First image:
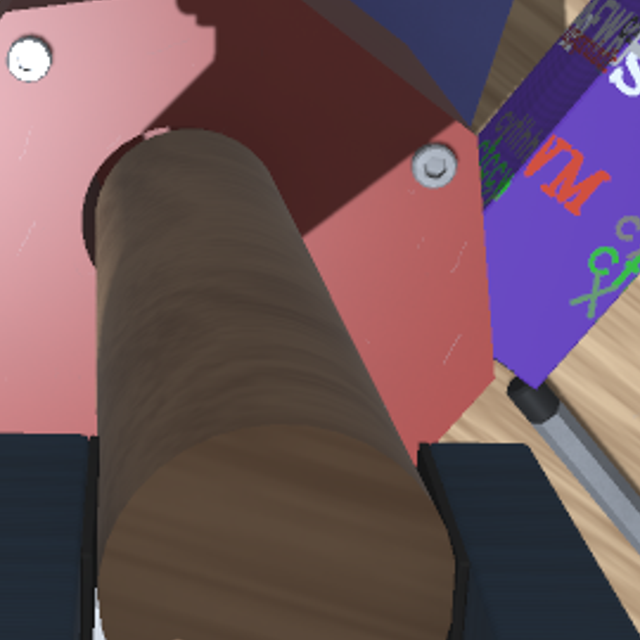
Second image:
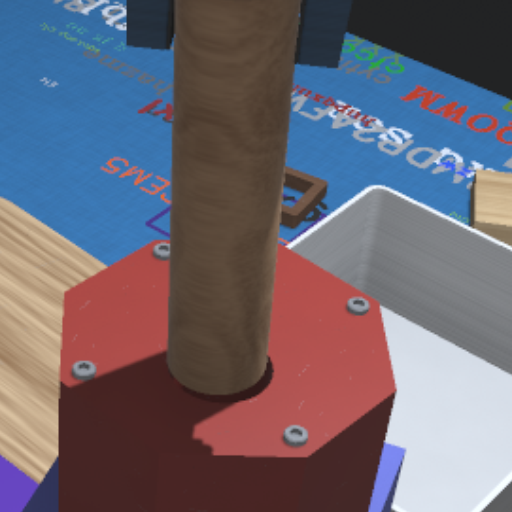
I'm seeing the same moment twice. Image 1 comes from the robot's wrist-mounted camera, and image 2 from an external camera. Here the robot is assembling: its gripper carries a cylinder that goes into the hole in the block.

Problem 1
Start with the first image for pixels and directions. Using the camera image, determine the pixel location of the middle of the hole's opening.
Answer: (180, 222)
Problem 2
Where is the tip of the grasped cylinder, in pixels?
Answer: (189, 220)
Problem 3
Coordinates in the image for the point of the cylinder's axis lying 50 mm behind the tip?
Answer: (212, 319)
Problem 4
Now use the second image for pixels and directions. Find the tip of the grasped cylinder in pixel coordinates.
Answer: (216, 359)
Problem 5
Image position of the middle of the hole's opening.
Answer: (220, 366)
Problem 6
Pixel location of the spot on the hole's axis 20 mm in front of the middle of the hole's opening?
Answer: (226, 313)
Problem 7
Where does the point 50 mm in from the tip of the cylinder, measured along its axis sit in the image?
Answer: (224, 221)
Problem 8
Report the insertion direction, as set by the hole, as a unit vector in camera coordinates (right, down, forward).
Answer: [-0.03, 0.72, 0.69]
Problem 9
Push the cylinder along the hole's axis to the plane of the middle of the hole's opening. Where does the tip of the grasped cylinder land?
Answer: (215, 369)
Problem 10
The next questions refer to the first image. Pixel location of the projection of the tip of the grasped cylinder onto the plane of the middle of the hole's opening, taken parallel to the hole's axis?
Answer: (188, 213)
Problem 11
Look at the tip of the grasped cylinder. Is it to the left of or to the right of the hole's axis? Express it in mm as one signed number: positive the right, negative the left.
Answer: +1.3
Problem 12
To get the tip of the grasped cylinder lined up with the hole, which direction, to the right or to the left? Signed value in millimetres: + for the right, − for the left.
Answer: -1.3
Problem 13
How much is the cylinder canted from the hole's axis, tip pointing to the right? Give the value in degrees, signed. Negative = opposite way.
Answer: -2.3
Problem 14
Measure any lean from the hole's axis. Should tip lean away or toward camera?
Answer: toward
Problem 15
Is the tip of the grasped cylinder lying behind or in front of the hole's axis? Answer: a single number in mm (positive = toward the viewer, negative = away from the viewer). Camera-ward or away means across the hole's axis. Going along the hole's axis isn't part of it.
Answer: +1.4
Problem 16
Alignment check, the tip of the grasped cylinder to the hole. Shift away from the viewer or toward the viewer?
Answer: Away
